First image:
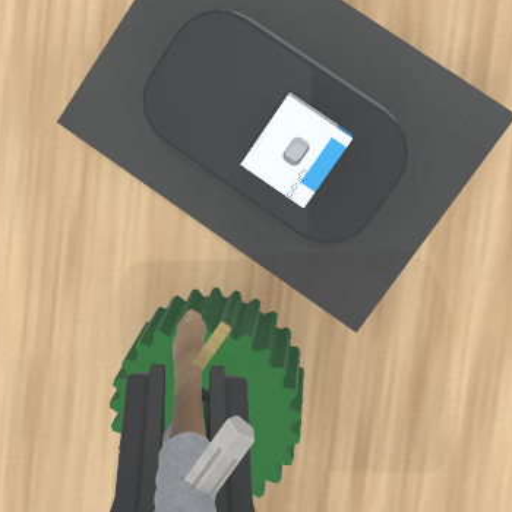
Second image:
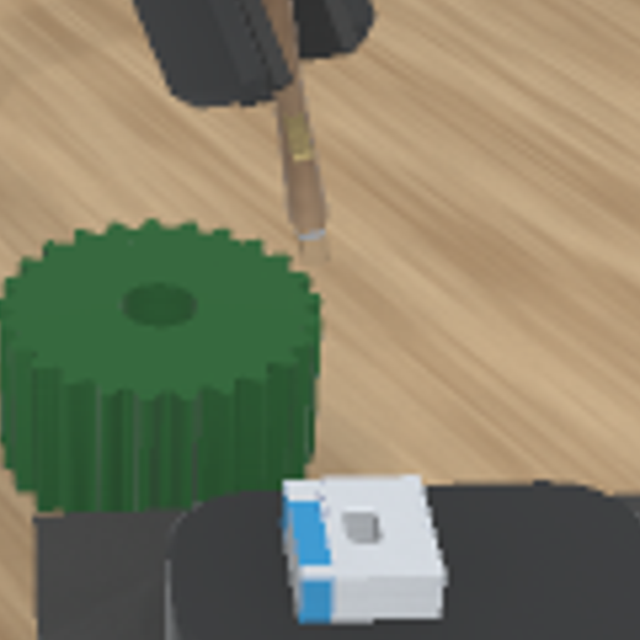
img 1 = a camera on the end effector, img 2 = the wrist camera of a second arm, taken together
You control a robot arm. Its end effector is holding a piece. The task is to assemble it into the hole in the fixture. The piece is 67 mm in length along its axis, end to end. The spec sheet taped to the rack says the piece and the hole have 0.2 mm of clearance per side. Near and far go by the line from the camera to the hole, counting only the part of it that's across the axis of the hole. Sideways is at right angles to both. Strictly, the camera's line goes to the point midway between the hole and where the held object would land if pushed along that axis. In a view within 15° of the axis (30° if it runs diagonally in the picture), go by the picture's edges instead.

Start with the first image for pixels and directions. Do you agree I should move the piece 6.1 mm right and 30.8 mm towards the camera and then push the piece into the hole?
No. Tilt the piece's back end 11 degrees left and 3 degrees towards the camera, pivoting on its tip. Then make that move, and guide it straight in.

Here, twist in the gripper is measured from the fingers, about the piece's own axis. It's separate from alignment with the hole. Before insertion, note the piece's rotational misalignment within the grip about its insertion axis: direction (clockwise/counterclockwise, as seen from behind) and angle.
Clockwise, 31°
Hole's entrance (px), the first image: (295, 151)
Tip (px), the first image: (189, 321)
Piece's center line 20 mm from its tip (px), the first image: (187, 391)
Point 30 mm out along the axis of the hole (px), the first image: (287, 188)
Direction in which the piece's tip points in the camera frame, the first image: [0.01, -0.18, 0.98]
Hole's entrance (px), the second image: (362, 526)
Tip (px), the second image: (314, 255)
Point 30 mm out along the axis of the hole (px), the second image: (387, 244)
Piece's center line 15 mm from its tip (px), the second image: (293, 123)
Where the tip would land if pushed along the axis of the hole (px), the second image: (309, 331)
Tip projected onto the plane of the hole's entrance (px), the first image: (198, 302)

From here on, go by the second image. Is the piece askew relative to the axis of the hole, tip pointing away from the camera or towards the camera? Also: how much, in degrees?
1 degree away

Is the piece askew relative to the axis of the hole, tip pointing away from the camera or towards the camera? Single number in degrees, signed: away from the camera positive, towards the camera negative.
+1

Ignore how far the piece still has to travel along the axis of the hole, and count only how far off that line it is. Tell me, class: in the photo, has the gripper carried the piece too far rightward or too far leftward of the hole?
It has carried it too far leftward.

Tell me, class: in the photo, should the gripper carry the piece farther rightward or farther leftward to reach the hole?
It should carry it farther rightward.
